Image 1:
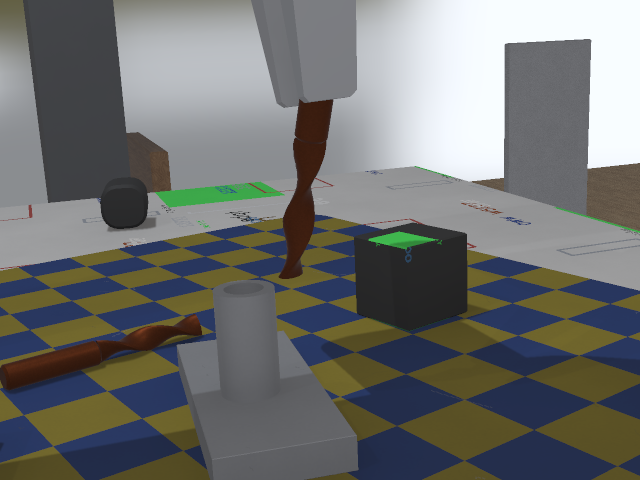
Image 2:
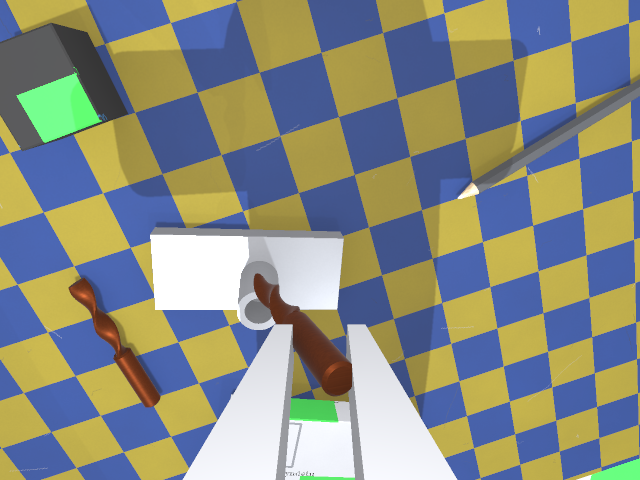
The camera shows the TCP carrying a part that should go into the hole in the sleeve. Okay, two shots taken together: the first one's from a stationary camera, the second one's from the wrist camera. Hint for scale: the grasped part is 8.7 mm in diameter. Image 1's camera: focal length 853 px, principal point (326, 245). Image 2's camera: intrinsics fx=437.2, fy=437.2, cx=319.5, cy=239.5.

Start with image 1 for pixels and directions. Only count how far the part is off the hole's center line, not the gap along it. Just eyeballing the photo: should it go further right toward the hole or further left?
It should go further left.
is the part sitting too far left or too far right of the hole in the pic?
too far right
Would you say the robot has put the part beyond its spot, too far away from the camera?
Yes
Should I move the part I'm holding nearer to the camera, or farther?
I should move it nearer.
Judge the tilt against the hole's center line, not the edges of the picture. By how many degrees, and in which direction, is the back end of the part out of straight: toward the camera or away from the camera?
13°, toward the camera
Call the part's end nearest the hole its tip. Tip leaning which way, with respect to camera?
Away from the camera.
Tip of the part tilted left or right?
Left
